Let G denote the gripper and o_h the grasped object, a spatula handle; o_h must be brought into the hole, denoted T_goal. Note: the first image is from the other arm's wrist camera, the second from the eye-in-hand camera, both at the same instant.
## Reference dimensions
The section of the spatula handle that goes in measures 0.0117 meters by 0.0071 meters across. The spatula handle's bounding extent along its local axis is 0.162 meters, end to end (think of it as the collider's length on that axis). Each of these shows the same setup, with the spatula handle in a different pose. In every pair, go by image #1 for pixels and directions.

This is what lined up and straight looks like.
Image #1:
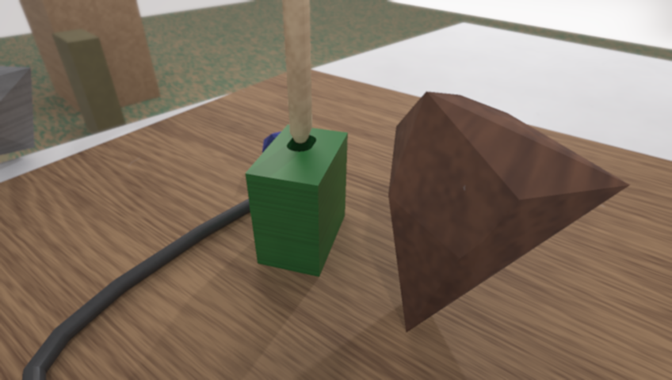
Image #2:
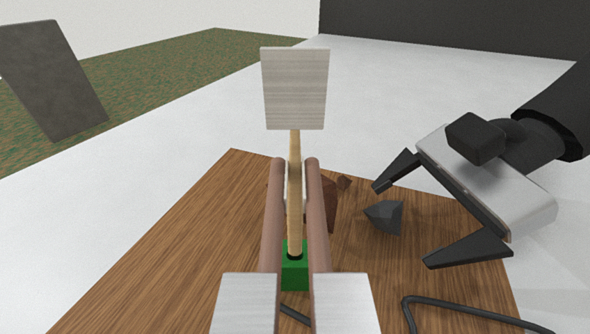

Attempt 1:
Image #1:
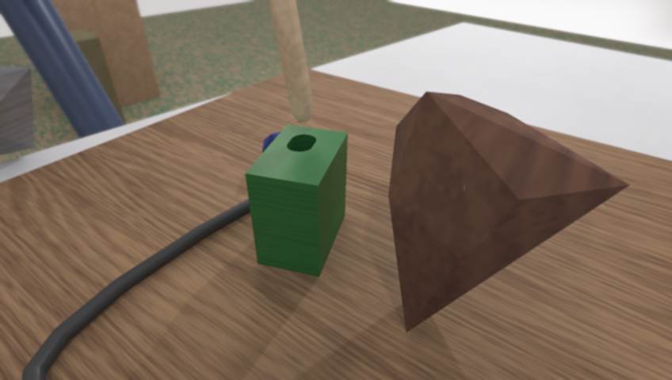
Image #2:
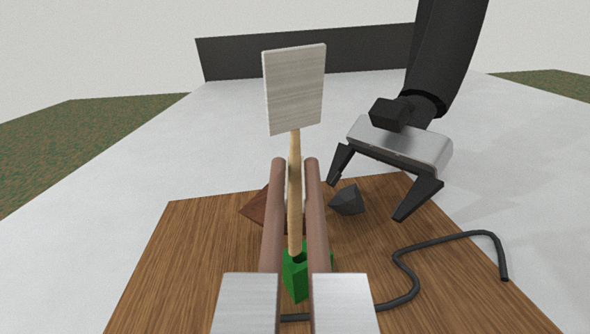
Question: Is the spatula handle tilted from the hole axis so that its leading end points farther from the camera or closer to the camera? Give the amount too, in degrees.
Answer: 4° closer

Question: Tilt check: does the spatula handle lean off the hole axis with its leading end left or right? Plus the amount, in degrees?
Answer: 8° right

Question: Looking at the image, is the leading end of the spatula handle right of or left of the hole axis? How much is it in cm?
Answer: 0.2 cm right

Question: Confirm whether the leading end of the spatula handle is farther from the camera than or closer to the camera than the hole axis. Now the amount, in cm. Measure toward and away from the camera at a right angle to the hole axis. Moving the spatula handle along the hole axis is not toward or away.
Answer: 0.4 cm farther

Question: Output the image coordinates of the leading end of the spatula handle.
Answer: (304, 119)

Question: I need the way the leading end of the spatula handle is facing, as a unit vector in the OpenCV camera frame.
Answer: [0.14, 0.84, 0.52]

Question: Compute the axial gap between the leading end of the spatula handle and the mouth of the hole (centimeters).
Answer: 0.8

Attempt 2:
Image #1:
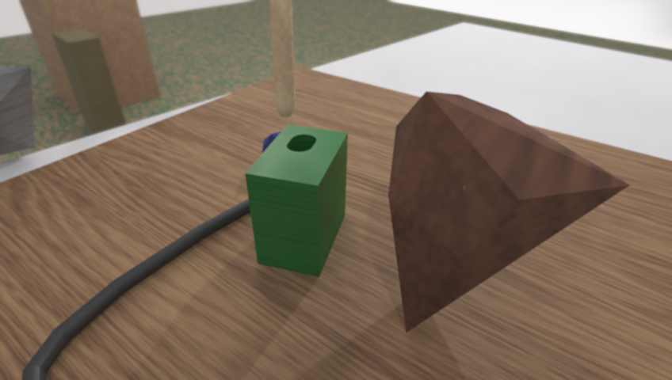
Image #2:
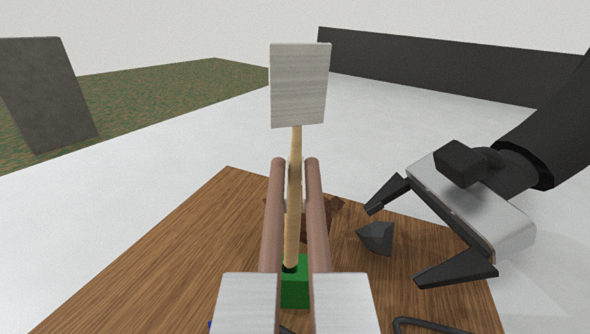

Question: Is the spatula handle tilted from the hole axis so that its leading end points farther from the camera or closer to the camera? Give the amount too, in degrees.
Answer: 2° closer

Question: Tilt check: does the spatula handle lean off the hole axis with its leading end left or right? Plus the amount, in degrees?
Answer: 1° left

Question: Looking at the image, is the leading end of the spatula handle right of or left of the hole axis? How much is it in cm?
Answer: 0.6 cm left

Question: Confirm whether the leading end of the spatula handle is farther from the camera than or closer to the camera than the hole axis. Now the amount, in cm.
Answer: 0.2 cm farther

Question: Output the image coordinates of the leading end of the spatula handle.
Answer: (285, 113)

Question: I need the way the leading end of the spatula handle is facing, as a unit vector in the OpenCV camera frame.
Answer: [-0.02, 0.84, 0.54]

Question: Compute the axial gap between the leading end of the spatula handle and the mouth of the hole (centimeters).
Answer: 1.2

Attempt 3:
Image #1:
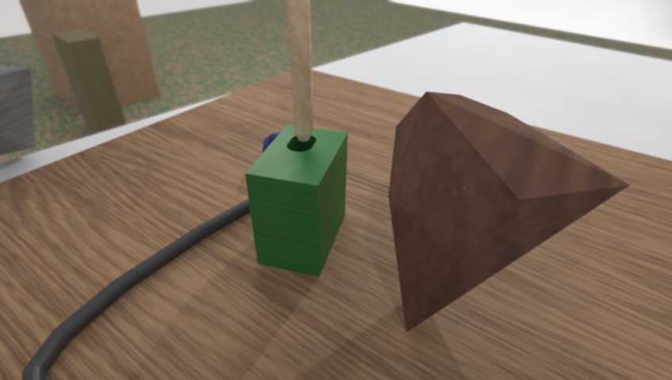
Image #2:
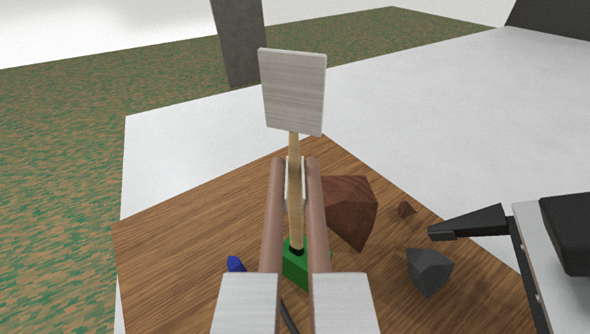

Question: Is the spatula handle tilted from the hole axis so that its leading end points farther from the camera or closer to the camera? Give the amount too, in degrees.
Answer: 1° farther

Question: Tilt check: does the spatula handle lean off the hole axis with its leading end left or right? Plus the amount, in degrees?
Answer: 0°

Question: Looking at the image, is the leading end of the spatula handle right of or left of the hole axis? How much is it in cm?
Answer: 0.1 cm right

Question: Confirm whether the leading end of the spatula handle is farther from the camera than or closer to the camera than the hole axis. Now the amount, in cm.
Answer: 0.0 cm

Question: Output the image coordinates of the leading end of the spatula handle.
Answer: (304, 137)

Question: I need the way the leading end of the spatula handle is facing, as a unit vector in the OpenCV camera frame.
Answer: [-0.01, 0.81, 0.59]

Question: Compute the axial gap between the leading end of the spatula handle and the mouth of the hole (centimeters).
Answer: 0.2

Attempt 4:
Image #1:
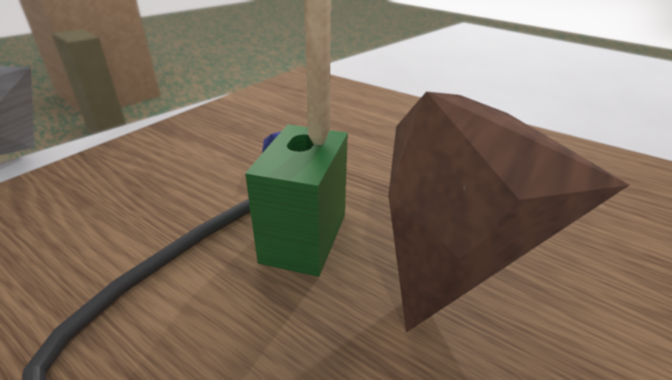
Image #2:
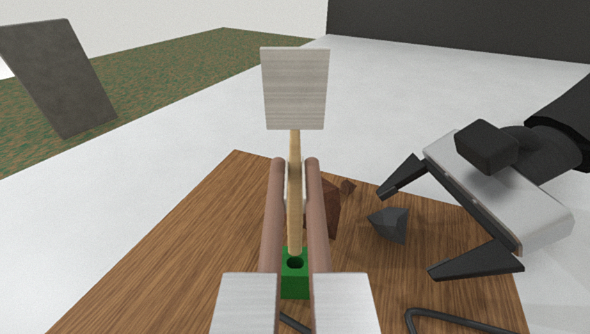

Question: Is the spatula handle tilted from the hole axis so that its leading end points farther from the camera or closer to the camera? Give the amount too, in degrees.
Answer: 0°

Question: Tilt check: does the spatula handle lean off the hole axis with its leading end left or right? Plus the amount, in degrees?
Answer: 0°

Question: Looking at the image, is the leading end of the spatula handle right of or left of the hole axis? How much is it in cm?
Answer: 0.7 cm right

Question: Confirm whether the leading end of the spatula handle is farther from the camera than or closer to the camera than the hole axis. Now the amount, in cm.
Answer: 0.2 cm closer

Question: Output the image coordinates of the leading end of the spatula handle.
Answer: (319, 140)

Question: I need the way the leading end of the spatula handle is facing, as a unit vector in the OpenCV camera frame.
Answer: [-0.01, 0.82, 0.57]

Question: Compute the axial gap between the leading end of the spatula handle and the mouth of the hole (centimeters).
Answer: 0.2

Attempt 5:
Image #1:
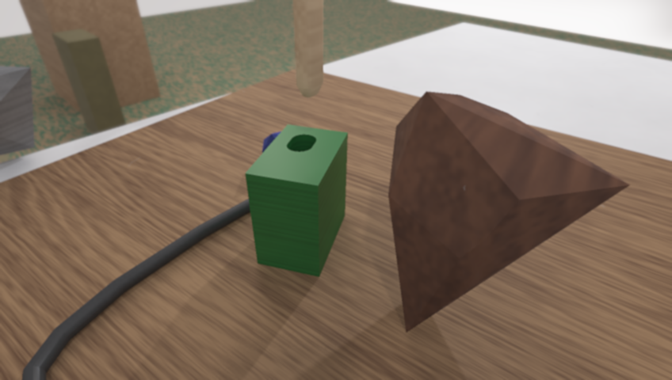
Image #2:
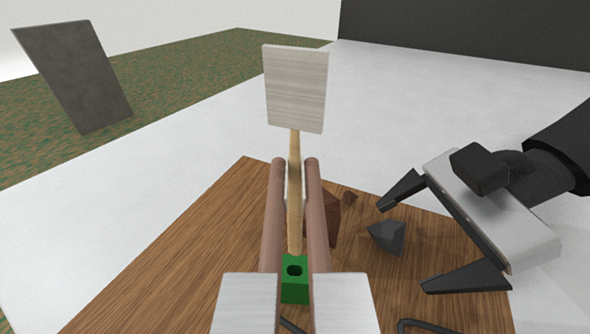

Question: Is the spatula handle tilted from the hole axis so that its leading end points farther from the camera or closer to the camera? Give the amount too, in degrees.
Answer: 0°

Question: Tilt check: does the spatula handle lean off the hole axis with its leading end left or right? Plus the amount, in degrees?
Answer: 0°

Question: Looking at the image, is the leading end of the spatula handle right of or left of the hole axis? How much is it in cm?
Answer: 0.4 cm right

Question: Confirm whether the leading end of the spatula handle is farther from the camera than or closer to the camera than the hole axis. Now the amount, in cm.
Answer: 0.1 cm closer

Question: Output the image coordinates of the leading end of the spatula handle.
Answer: (310, 93)

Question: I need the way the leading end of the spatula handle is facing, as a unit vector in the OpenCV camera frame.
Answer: [-0.01, 0.82, 0.57]

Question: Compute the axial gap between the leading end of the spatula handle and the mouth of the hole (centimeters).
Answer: 2.1
